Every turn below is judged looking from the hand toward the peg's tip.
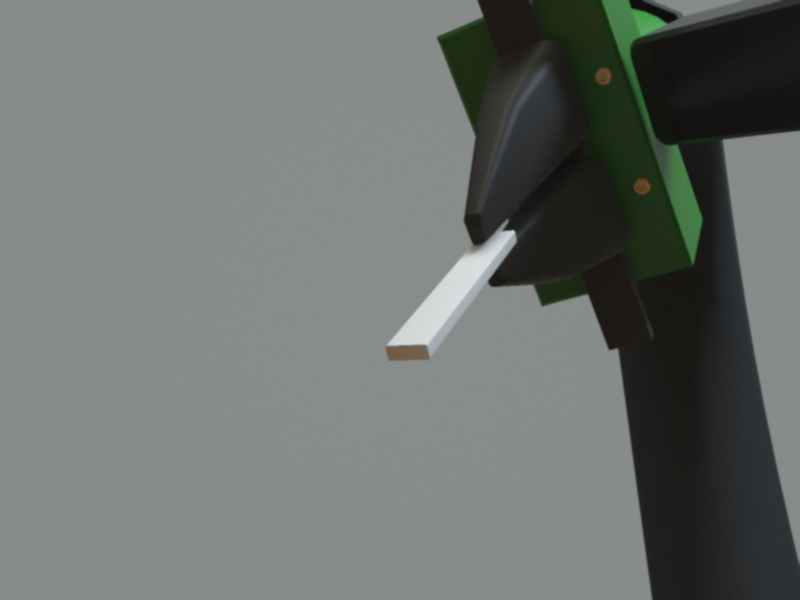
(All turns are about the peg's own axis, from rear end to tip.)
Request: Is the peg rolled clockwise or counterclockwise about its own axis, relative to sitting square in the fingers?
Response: Counterclockwise
